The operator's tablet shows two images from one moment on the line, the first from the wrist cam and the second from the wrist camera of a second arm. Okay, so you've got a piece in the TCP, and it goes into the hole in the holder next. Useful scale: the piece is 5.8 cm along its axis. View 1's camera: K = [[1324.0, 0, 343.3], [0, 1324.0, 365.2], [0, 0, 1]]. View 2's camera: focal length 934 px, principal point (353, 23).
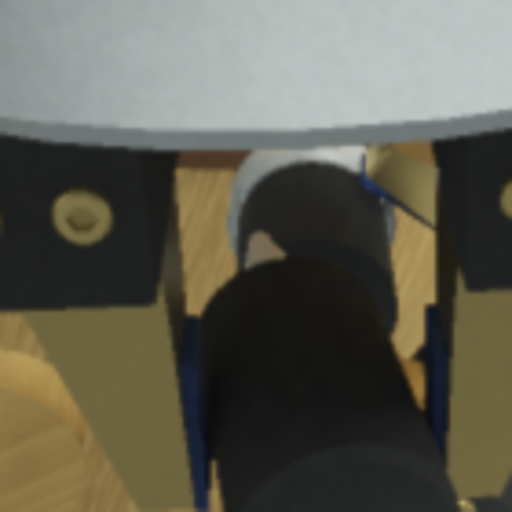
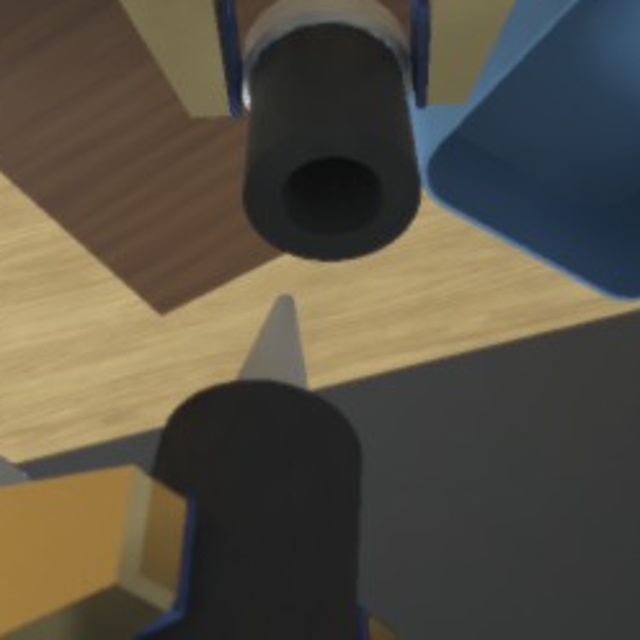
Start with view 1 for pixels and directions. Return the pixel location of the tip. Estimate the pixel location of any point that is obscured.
(259, 240)
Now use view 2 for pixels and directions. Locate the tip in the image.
(285, 301)
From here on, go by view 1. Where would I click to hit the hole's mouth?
(316, 312)
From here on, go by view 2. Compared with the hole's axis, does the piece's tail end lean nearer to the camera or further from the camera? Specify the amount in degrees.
Nearer, 6.8°
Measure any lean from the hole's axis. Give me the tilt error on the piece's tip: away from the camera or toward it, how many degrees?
Away from the camera, 6.8°
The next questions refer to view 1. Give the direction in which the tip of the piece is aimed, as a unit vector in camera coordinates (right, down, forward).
[-0.19, -0.54, 0.82]
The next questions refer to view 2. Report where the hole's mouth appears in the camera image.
(332, 197)
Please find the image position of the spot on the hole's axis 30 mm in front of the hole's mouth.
(342, 411)
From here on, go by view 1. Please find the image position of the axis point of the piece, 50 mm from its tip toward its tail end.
(334, 492)
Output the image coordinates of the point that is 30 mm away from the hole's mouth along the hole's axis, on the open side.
(323, 451)
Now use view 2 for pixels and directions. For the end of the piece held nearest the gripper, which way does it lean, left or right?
left
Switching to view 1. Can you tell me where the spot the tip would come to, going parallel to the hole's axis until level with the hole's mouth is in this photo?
(259, 226)
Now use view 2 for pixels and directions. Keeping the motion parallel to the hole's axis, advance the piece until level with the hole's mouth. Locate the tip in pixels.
(285, 277)
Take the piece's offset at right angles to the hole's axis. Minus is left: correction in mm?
6 mm
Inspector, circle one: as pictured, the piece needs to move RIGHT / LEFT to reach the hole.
Right
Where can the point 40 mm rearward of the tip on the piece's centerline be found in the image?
(235, 617)
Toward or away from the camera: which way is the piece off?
Away from the camera
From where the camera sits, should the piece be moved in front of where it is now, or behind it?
in front
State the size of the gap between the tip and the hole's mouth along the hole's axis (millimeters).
4 mm
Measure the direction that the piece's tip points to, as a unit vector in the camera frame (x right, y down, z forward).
[0.04, -0.41, 0.91]
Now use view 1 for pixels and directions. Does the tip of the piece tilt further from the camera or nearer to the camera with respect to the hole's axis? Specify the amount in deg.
Further, 0.1°
